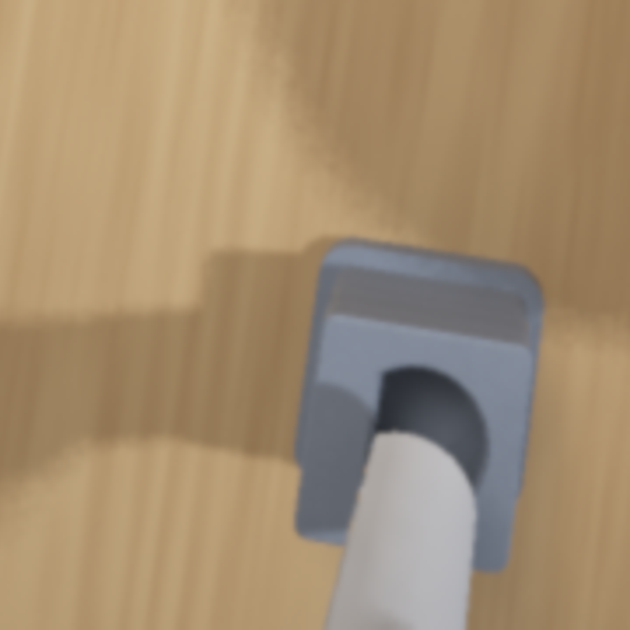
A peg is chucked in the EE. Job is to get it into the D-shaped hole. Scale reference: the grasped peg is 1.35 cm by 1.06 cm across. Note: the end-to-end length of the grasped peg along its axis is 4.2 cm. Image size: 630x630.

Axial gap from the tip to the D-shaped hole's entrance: 7.3 mm

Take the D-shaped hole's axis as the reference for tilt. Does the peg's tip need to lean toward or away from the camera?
It needs to lean away from the camera.

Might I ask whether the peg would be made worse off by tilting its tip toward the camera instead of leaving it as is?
Yes
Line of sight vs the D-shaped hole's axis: 29 degrees

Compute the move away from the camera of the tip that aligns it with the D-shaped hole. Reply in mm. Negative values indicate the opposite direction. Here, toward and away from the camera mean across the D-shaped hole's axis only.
-1.5

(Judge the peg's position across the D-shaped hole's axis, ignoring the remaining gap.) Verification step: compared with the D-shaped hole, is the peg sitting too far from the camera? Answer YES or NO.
YES
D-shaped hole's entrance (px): (413, 444)

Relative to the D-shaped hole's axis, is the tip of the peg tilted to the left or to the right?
Right

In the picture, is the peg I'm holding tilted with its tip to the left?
No
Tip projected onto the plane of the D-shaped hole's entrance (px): (405, 459)
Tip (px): (400, 507)
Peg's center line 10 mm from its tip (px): (381, 601)

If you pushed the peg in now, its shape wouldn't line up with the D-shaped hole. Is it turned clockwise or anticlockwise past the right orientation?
It's turned clockwise past it.

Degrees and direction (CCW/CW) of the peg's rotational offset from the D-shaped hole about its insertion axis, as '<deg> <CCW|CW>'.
9 CW
